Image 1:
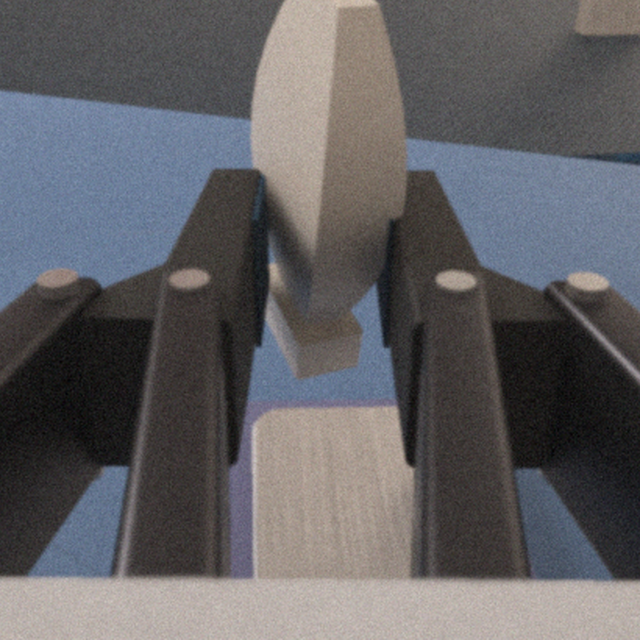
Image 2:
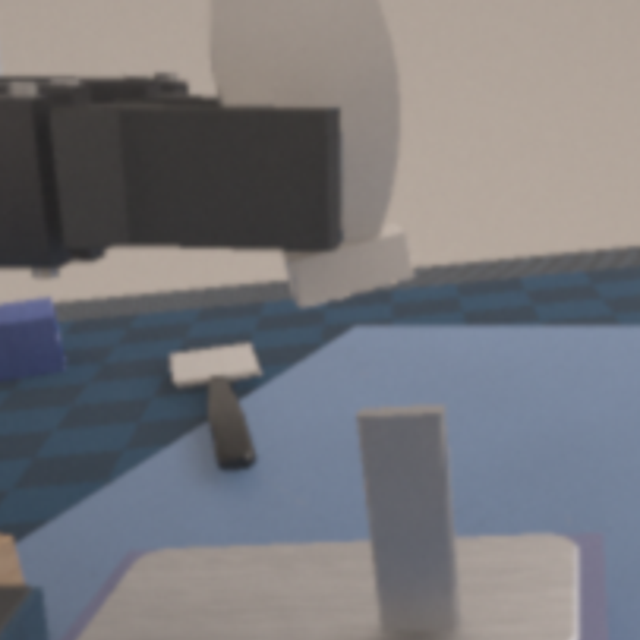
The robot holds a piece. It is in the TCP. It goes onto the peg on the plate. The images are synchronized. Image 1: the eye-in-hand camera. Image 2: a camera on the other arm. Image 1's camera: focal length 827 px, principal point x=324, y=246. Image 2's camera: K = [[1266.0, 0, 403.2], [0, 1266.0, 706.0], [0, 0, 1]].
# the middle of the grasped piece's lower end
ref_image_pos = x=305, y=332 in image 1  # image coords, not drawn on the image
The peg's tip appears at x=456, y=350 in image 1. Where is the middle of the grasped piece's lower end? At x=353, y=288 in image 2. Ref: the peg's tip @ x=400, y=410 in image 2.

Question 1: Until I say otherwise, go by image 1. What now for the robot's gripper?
Swing the piece's rear end 3° to the left and 7° further from the camera, pivoting on its leading end. Twist it 18° clockwise, as seen from its rear end. Shift the piece 28.9 mm to the right and 18.0 mm further from the camera. Then slide it straight on.
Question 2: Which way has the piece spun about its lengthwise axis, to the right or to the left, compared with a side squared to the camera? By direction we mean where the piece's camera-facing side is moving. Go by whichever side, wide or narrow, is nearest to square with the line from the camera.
right
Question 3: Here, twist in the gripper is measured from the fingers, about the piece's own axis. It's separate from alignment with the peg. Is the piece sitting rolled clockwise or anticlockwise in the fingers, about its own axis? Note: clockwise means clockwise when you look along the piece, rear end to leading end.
anticlockwise
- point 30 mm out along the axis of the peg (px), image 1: x=478, y=221
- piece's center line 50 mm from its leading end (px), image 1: x=330, y=77
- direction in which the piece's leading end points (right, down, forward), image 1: [-0.09, 0.79, 0.61]
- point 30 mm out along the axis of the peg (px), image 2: x=383, y=219
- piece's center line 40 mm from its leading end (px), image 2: x=297, y=47
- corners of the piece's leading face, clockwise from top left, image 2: x=292, y=297, x=403, y=267, x=415, y=278, x=300, y=309
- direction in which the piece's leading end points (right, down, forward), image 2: [0.21, 0.84, 0.49]
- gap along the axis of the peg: 13.6 mm
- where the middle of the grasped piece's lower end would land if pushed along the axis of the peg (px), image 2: x=361, y=362
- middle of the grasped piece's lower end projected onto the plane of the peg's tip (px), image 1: x=302, y=390
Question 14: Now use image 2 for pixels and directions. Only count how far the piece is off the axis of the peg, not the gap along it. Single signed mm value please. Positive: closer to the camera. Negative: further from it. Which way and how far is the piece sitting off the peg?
-33.5
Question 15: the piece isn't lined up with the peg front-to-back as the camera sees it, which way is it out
back, away from the camera
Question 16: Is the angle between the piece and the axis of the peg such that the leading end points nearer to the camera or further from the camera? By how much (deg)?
0°
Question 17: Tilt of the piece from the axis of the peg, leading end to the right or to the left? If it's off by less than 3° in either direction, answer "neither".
right
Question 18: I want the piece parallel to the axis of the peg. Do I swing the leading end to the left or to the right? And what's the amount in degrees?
left, 7°
